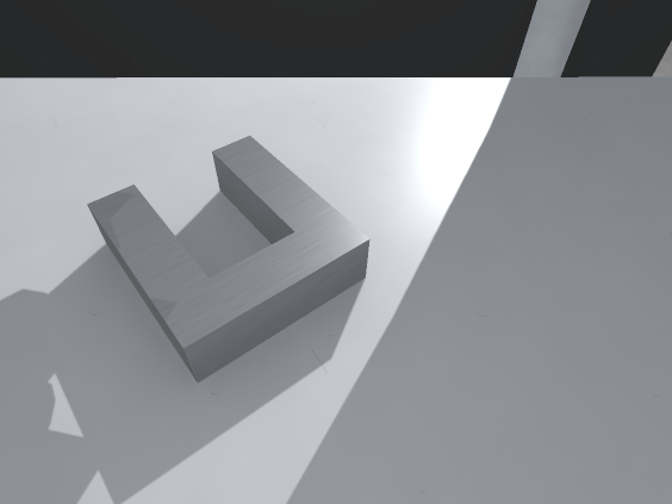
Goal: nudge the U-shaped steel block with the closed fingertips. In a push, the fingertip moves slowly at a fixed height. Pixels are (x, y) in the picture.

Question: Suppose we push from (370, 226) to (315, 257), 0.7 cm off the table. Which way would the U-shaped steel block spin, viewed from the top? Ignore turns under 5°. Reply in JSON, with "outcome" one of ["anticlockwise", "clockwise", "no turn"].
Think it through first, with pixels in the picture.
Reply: In the picture, it goes mostly left.
The center of mass is at (235, 249). Projected to the push's height, it's at (236, 258).
The push's line passes below the center of mass.
Pushing left, below the center of mass, turns it clockwise.
Answer: {"outcome": "clockwise"}
